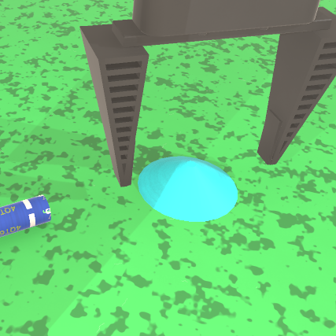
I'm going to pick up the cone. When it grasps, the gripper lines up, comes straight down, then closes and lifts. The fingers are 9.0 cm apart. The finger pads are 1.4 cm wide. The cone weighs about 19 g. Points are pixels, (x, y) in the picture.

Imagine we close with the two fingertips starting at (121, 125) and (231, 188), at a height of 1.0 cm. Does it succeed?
No.
